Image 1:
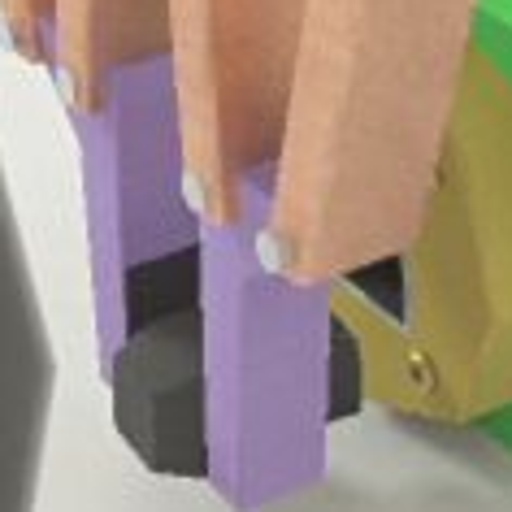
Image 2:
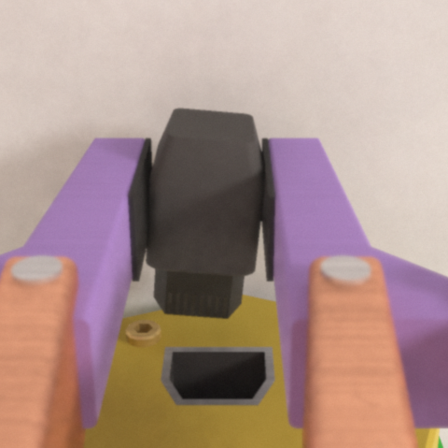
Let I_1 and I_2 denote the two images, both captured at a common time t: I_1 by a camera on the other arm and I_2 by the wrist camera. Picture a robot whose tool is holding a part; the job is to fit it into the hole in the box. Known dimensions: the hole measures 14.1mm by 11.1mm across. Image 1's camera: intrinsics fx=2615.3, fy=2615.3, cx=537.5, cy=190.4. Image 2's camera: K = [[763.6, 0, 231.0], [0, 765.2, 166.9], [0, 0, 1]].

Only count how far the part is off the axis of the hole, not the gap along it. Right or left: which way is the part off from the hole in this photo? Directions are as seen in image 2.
It's off to the left.
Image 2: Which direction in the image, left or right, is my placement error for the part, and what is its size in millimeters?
Left, 2.9 mm
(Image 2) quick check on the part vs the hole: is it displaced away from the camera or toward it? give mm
away from the camera, 8.7 mm
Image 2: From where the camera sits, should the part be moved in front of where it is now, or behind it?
in front
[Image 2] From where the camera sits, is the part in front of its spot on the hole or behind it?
behind
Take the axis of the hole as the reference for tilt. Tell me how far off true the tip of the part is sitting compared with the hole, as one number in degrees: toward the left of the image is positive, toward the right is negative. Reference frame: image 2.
5°
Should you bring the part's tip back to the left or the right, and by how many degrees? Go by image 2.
The right, 5°
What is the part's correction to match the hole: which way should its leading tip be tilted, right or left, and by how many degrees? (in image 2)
Right, 5 degrees
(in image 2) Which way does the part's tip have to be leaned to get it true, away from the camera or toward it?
Toward
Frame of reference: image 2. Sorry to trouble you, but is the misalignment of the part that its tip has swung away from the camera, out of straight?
Yes
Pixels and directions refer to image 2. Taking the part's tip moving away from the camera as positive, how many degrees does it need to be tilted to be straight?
-2°
